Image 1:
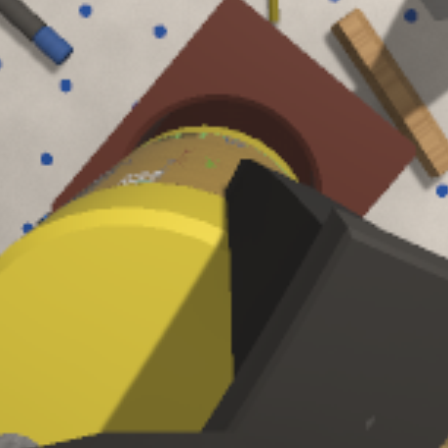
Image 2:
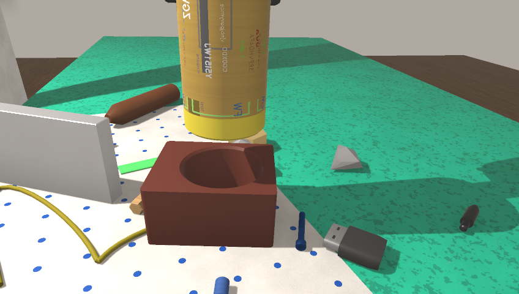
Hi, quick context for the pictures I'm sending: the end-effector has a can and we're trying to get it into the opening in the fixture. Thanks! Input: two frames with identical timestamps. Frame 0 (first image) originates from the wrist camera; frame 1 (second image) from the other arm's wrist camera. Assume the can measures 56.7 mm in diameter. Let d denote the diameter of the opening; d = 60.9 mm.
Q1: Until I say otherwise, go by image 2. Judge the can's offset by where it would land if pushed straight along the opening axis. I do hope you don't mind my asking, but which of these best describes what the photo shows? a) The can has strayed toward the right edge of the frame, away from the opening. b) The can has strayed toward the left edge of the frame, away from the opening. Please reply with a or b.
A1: a
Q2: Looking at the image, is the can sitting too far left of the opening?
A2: No
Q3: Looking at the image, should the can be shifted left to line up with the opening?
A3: Yes
